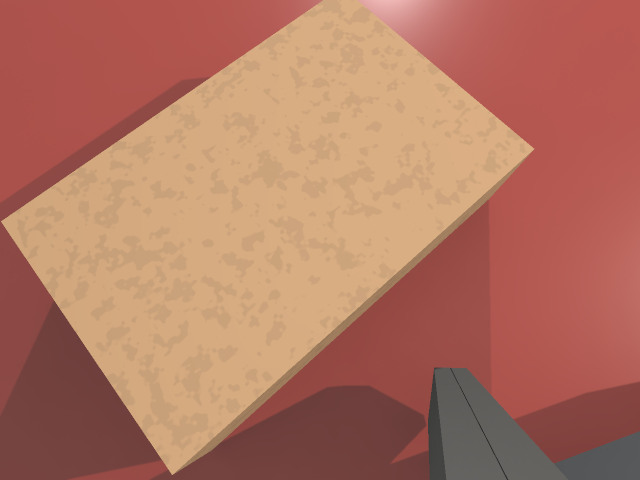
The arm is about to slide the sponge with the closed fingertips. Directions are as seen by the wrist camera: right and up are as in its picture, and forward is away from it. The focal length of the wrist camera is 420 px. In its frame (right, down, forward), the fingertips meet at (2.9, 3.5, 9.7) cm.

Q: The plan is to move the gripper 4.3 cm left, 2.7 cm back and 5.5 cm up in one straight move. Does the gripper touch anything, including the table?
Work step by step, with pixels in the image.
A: Path of the gripper's tip: (444, 390) to (233, 119)
Height above the table: 0.7 cm to 5.1 cm
After 2.5 cm, a finger hits the sponge at (375, 291).
Answer: Yes.

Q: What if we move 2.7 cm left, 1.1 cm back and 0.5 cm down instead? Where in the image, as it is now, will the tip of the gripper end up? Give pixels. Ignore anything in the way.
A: (331, 432)
